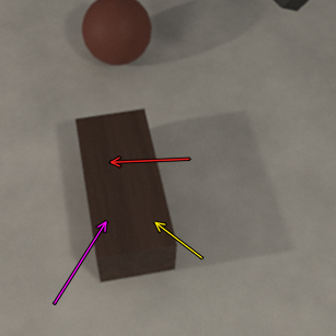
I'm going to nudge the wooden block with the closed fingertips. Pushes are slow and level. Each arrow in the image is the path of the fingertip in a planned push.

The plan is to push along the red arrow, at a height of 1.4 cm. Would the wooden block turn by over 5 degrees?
Yes
